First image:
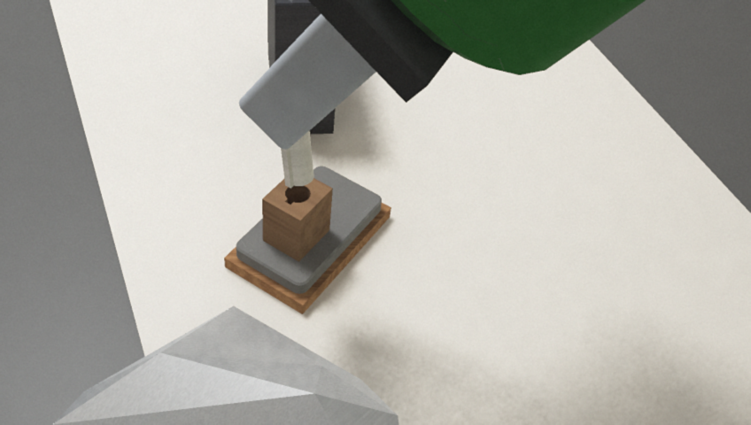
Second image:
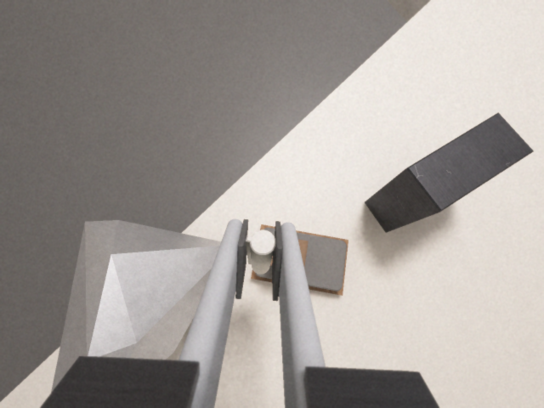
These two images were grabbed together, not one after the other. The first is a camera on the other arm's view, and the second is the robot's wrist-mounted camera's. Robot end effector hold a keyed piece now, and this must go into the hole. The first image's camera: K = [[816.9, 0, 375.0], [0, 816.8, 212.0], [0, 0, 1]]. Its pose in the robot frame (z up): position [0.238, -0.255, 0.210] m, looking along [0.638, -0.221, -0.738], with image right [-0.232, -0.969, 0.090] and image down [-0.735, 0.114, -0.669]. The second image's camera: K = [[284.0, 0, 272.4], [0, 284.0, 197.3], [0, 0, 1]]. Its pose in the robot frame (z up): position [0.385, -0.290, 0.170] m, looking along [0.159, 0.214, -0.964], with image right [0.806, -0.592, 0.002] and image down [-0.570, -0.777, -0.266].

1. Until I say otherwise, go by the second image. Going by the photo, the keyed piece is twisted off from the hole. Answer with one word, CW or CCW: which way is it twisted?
CW
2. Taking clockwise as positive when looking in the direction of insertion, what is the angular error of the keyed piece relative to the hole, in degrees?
4°
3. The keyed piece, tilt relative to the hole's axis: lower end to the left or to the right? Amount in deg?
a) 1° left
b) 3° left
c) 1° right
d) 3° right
b
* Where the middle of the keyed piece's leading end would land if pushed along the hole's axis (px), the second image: [262, 266]
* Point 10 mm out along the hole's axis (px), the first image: [298, 168]
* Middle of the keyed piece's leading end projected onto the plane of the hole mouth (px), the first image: [298, 229]
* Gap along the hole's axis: 20.2 mm
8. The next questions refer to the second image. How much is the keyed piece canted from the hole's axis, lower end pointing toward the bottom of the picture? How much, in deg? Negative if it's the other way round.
8
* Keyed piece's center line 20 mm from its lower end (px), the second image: [261, 253]
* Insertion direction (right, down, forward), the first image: [-0.09, 0.67, 0.74]
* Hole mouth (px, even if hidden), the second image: [289, 252]
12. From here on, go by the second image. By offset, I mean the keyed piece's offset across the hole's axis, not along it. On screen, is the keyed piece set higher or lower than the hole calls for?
lower
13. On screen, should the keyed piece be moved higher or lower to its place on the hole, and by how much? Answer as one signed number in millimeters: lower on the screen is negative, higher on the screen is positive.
+6.3 mm
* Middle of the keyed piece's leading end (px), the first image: [300, 178]
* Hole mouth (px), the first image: [297, 193]
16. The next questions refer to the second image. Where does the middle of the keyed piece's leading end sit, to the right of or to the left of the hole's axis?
Left
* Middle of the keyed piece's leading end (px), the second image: [260, 264]
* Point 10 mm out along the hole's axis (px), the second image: [290, 250]
